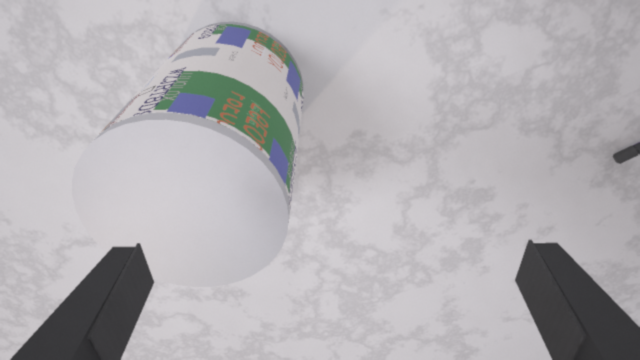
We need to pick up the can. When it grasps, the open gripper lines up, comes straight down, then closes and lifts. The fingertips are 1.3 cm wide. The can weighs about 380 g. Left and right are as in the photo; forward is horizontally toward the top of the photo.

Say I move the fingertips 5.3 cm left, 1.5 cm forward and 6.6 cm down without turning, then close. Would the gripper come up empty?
Yes.
